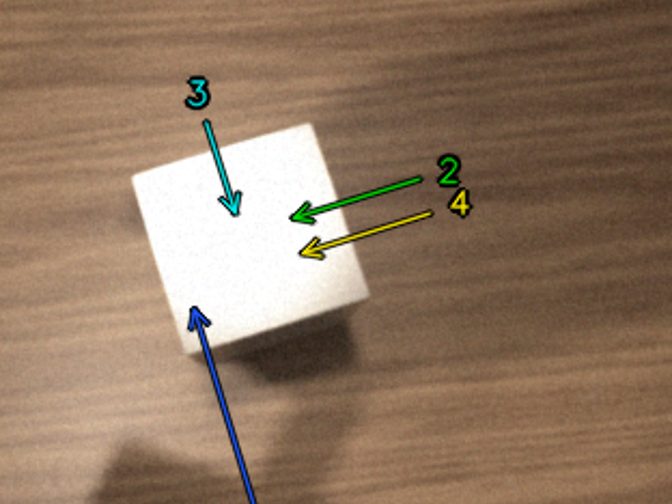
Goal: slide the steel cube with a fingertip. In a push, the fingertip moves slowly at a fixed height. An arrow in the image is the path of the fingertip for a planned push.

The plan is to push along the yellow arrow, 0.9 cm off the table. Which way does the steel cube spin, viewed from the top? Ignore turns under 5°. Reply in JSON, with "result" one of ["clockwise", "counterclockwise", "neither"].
{"result": "neither"}
